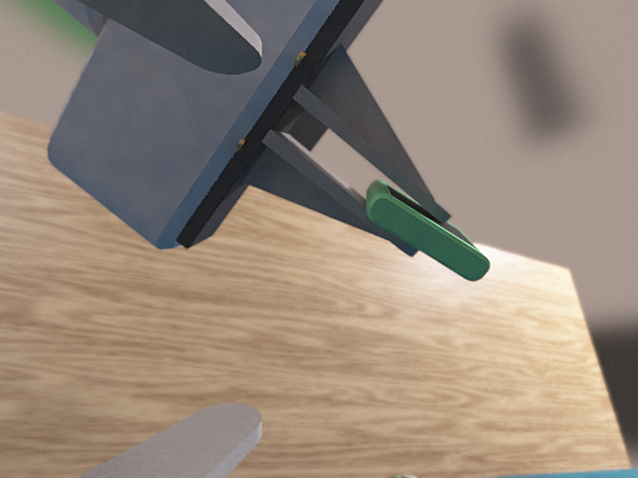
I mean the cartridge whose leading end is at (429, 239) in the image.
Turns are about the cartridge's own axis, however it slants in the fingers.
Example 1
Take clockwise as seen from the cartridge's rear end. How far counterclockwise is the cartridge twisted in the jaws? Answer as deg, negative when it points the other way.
-7
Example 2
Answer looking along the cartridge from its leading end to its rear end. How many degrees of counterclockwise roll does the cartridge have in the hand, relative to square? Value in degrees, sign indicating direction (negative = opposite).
7
